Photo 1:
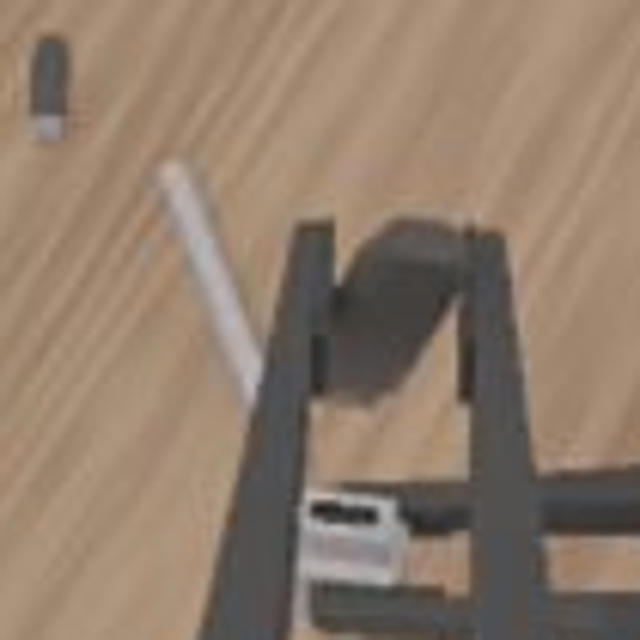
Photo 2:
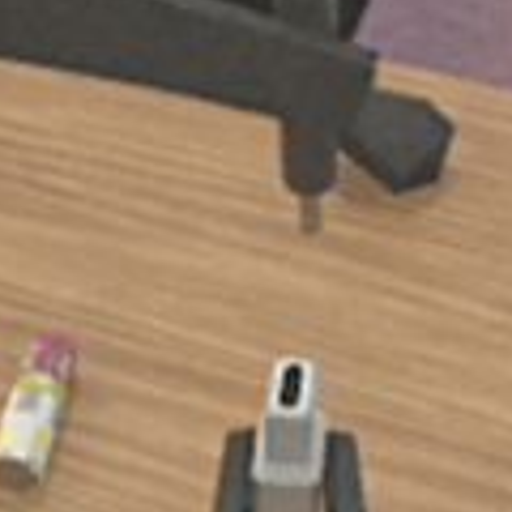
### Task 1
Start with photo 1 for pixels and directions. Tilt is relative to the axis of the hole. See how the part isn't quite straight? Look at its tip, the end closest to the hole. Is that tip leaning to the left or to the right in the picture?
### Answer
Left
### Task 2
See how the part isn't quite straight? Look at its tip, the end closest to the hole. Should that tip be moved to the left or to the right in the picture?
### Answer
Right
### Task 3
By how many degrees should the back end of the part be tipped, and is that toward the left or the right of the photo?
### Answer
14°, toward the left.
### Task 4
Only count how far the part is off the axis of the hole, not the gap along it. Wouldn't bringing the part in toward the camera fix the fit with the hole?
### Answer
Yes
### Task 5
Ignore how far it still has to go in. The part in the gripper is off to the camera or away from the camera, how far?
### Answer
Away from the camera, 2 mm.
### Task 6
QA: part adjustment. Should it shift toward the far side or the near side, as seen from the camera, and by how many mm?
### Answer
Near side, 2 mm
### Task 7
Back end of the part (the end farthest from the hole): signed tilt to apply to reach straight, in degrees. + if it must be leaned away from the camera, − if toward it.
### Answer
4°
